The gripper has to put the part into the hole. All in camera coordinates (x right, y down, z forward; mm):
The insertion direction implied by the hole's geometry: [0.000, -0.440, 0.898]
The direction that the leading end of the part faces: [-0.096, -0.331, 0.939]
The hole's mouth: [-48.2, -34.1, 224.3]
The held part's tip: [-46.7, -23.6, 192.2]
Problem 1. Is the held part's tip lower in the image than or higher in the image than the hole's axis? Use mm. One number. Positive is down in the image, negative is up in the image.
-4.7

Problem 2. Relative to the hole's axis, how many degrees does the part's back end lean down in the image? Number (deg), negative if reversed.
-6.7

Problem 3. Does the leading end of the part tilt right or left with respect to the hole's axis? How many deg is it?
Left, 5.5°

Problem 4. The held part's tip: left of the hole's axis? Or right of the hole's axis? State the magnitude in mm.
Right, 1.5 mm
